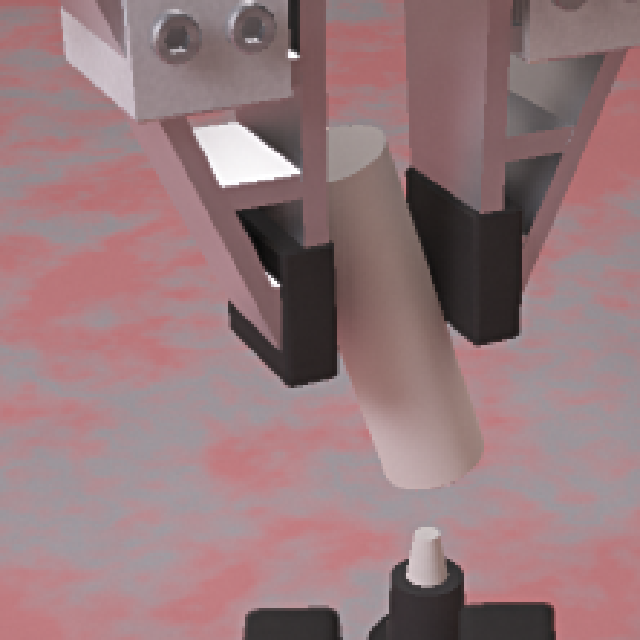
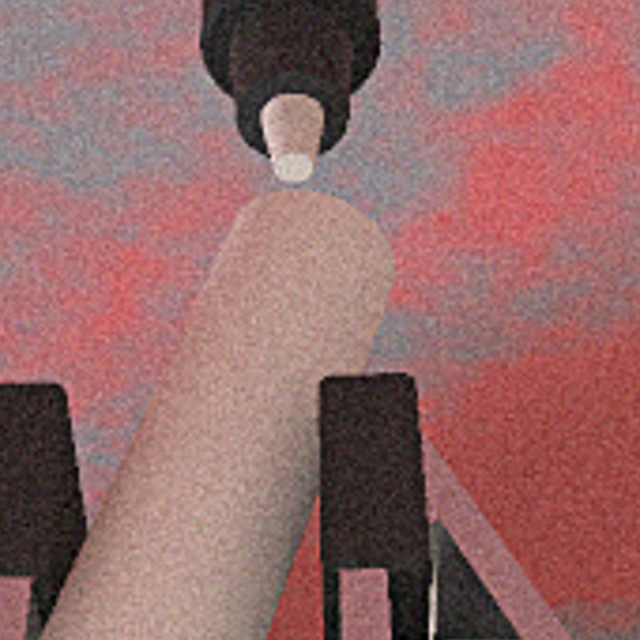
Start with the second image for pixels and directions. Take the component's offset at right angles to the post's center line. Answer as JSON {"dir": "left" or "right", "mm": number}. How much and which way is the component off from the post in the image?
{"dir": "right", "mm": 1.4}
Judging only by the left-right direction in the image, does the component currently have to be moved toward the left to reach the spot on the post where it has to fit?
Yes
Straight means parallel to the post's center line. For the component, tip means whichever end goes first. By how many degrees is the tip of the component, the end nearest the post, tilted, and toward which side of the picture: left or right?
17.1° to the right
